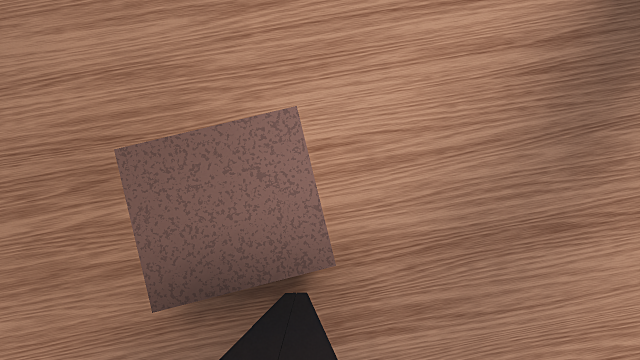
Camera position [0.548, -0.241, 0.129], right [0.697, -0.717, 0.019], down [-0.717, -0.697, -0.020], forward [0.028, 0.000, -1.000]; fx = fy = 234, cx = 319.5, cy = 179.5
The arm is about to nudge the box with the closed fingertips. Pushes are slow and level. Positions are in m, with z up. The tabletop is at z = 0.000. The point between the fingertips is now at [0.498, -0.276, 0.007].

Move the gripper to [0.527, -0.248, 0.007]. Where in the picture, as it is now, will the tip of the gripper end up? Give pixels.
[296, 224]

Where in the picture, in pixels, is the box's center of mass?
[244, 202]

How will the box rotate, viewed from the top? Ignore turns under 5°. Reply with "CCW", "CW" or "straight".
CCW

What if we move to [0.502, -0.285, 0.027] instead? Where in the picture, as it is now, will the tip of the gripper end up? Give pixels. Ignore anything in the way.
[313, 334]

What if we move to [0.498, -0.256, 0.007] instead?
[268, 275]

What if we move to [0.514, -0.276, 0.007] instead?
[317, 280]

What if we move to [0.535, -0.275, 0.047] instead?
[358, 279]
